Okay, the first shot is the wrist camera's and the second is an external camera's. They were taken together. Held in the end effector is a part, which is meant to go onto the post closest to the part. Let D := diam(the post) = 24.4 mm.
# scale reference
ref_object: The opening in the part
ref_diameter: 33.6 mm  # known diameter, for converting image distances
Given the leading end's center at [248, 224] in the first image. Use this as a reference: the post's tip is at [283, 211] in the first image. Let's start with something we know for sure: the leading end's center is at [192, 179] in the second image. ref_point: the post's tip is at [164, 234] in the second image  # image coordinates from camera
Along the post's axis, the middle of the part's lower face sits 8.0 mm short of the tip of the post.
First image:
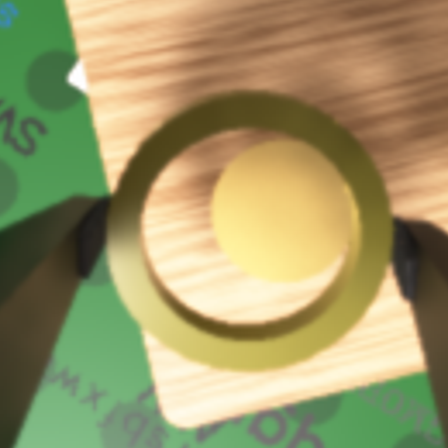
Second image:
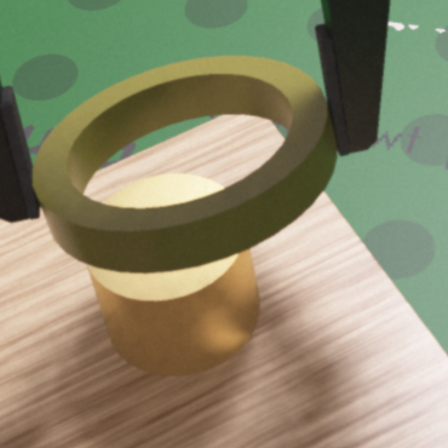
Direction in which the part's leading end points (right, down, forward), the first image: [-0.04, -0.19, 0.98]
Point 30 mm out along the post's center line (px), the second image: [129, 94]
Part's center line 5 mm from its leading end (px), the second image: [184, 151]
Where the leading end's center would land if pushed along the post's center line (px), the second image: [200, 214]
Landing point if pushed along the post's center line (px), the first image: [248, 223]
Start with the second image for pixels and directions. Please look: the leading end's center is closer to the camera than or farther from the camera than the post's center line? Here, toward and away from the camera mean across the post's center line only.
Farther
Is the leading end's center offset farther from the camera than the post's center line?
Yes
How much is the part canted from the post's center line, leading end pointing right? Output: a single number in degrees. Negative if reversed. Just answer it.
+3
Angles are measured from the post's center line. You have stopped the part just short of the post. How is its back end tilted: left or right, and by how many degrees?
Left, 3°
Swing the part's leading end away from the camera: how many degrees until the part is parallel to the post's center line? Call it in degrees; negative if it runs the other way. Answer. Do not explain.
+14
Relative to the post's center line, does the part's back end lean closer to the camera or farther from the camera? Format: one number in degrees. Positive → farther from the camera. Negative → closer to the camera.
+14
